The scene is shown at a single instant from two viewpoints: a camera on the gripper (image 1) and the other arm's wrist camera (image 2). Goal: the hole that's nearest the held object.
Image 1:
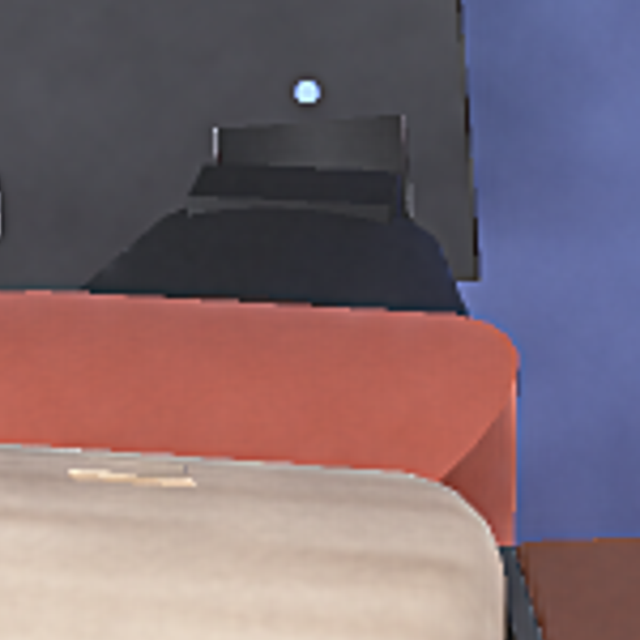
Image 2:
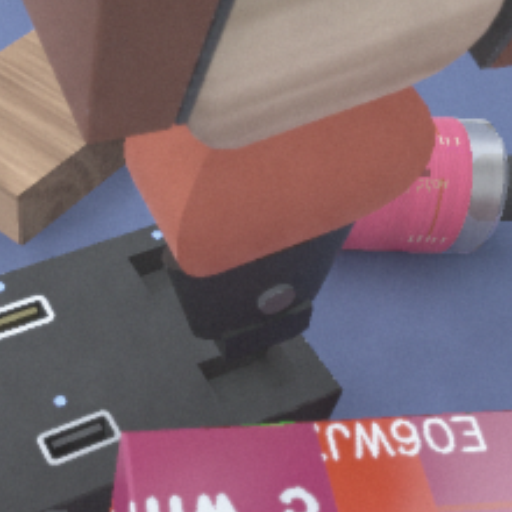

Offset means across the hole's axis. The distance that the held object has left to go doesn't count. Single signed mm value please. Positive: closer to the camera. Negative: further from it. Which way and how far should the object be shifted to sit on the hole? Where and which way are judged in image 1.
-1.0

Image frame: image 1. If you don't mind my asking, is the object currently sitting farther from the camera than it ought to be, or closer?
closer

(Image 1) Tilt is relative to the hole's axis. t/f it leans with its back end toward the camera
false

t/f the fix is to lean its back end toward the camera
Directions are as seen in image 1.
true

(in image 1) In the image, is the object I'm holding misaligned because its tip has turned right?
Yes

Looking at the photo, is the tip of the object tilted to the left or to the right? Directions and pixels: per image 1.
To the right.

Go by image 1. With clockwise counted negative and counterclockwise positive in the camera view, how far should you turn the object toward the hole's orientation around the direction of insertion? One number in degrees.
+4.5°

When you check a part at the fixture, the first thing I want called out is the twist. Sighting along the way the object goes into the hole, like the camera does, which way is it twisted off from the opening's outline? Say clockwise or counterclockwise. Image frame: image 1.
clockwise

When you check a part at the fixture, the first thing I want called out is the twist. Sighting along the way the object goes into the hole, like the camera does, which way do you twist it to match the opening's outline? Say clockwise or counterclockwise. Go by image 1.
counterclockwise

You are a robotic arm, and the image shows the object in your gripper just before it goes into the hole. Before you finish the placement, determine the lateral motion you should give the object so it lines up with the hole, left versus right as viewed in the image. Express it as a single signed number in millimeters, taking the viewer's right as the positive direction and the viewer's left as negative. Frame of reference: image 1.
+1.1 mm

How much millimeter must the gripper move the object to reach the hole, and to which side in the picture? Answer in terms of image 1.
1.1 mm to the right

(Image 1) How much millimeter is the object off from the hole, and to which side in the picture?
1.1 mm to the left
